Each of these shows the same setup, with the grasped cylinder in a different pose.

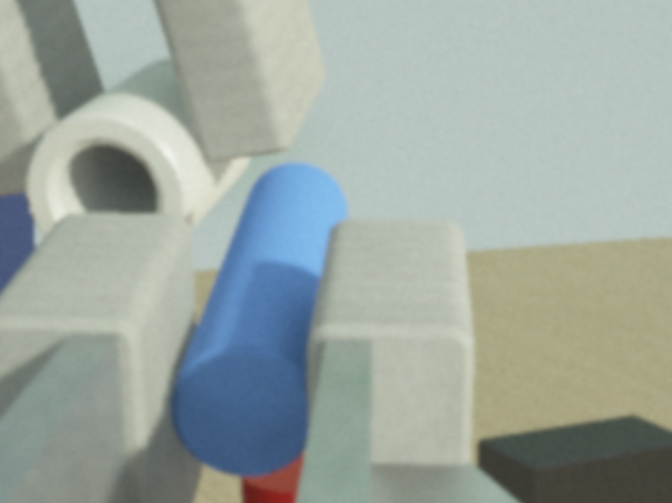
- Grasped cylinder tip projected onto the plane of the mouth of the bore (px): (302, 202)

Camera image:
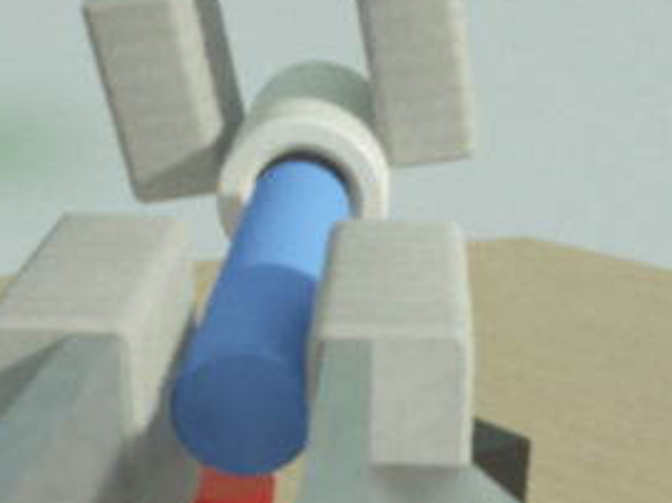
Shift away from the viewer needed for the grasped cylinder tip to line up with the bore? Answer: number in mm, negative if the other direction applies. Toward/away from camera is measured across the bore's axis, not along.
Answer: 0
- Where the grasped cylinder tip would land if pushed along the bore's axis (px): (301, 202)

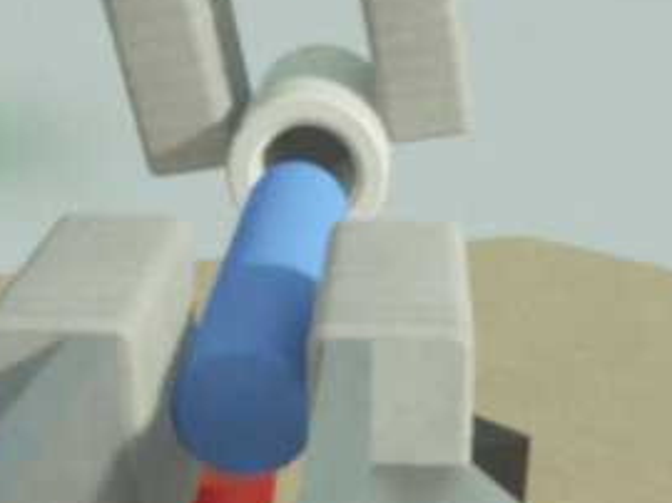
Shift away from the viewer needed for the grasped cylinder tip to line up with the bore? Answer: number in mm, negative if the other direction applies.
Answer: 0
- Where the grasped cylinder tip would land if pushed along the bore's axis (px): (306, 174)

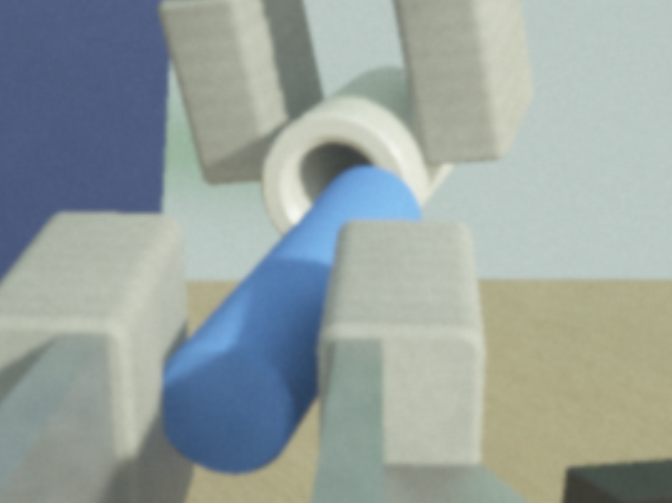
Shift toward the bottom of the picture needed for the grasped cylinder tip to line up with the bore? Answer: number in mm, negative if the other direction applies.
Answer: 2
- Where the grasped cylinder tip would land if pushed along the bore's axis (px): (408, 174)
